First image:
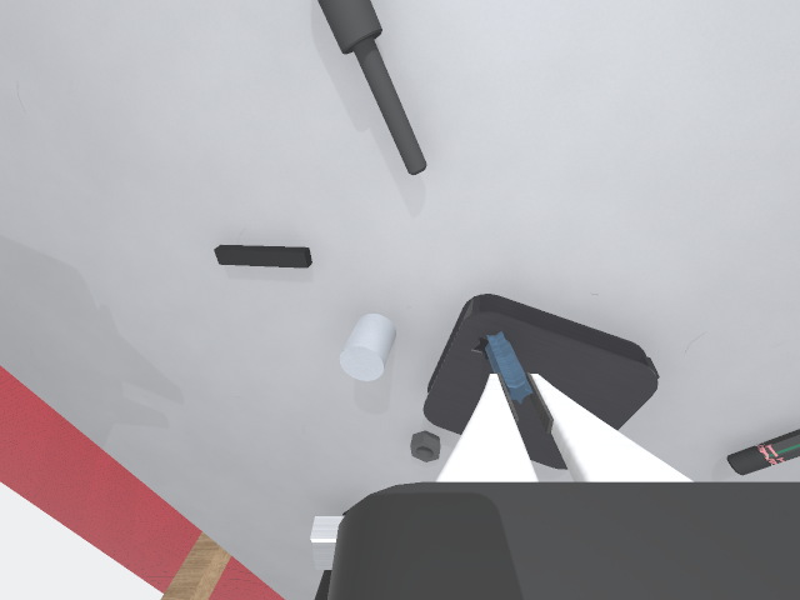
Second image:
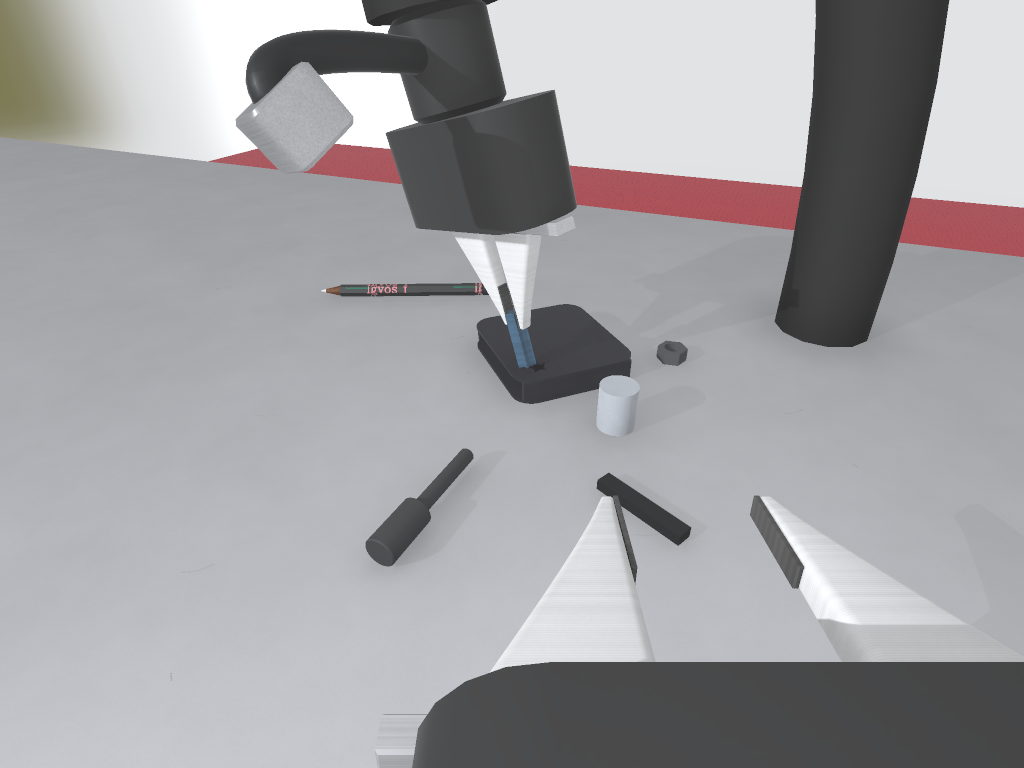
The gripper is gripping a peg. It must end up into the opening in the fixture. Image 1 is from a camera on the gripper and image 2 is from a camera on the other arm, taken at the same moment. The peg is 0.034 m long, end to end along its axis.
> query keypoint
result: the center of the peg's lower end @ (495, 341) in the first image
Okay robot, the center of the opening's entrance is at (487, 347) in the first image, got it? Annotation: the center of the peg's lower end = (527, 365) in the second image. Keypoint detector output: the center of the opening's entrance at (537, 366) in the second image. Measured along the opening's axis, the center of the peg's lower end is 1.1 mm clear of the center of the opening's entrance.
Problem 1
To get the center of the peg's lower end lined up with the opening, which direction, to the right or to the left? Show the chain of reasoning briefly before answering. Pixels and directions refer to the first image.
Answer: Tip at (495, 341), opening at (487, 347)
Gap along the axis ≈ 1.1 mm
Pushed straight in, it lands at (495, 339)
Its miss has a component of 8.1 px to the right
Scale that way ≈ 2.44 px/mm
Offset = 8.1 / 2.44 = 3.3 mm
So: left
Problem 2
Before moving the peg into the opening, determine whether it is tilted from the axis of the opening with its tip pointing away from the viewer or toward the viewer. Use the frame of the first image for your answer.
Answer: away
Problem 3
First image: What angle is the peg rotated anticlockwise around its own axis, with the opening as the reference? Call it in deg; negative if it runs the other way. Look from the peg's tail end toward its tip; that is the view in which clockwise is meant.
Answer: 16
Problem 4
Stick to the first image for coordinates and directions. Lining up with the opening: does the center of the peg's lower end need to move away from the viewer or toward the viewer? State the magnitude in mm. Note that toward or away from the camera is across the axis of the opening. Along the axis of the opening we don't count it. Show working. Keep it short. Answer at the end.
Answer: The first image: tip at (495, 341), opening at (487, 347)
The second image: tip at (527, 365), opening at (537, 366)
Let g be the gap along the axis, d the offset away from the first image's camera, and s the offset to the right in the first image
s ≈ 3.3 mm
In the first image it looks -3.0 mm out along the axis: 0.63 g + 0.77 d - 0.01 s = -3.0
In the second image it looks -5.6 mm across the axis (right is positive): 0.7 d - 0.71 s = -5.6
Solving: g = 1.0 mm, d = -4.7 mm
So: away, 4.7 mm
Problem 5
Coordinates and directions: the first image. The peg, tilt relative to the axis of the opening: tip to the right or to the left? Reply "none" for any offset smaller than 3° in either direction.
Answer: left
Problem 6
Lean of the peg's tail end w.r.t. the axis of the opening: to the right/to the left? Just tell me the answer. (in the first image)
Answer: right
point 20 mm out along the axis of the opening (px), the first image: (486, 380)
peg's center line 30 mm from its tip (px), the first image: (515, 386)
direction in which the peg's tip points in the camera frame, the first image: [0.00, -0.43, 0.90]
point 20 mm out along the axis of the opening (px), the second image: (538, 335)
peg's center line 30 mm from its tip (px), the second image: (515, 317)
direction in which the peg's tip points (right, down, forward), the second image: [0.24, 0.86, 0.45]
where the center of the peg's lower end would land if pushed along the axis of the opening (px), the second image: (527, 366)
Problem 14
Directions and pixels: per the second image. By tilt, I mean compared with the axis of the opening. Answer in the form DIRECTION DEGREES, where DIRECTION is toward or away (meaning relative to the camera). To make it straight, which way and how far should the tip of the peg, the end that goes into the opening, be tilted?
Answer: away 5
